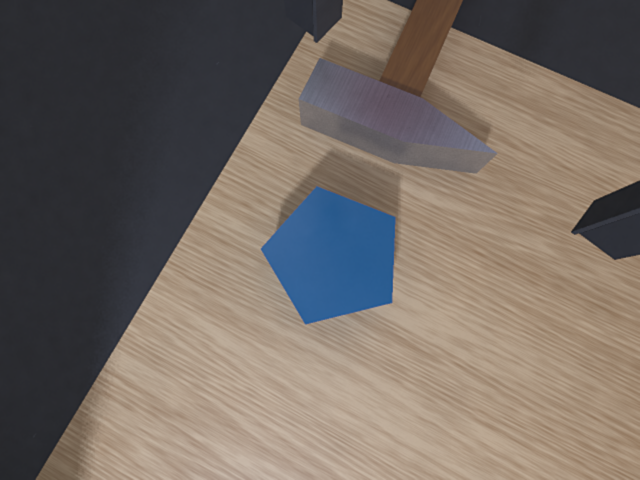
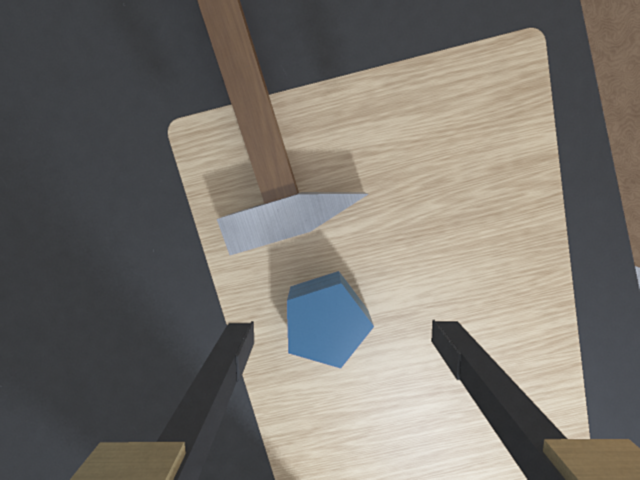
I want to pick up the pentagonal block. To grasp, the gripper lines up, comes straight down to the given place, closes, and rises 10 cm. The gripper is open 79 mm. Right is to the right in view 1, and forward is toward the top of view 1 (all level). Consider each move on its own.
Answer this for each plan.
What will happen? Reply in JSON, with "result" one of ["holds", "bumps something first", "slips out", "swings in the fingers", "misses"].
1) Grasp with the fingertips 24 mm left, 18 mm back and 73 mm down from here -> {"result": "misses"}
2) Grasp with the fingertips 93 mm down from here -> {"result": "slips out"}
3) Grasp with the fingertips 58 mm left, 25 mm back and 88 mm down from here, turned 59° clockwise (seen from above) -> {"result": "slips out"}
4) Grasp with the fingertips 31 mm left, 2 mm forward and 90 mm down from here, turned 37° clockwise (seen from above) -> {"result": "bumps something first"}
